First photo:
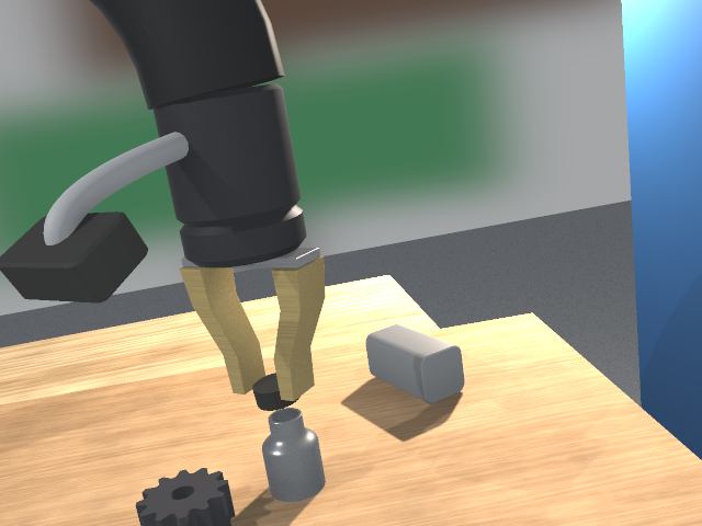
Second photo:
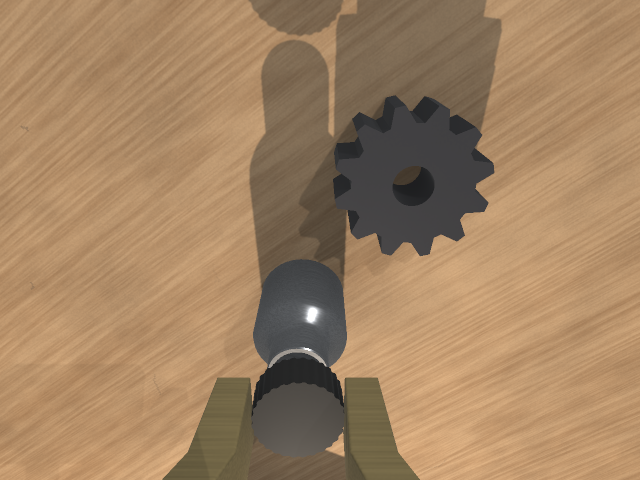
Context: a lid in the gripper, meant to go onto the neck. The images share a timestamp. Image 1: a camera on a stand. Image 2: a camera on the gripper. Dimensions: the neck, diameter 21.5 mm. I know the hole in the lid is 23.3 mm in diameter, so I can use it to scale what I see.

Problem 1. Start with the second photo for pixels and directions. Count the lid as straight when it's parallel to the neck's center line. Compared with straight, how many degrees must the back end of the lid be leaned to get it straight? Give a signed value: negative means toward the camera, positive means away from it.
+4°
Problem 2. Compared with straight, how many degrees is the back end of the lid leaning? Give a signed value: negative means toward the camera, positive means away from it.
-4°
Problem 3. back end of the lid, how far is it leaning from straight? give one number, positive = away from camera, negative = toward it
-4°
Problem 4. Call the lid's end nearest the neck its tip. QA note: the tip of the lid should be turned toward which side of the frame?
Right
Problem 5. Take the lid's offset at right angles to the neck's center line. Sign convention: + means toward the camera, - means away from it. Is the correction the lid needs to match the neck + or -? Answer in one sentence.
The correction is -.
